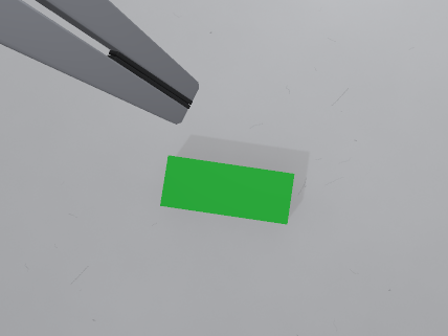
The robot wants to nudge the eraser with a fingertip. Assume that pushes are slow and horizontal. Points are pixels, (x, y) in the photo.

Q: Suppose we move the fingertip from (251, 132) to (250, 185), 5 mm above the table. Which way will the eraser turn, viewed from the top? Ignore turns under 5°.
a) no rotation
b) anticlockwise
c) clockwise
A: c

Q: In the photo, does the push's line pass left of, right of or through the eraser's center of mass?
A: Right of it

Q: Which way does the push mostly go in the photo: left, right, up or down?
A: down
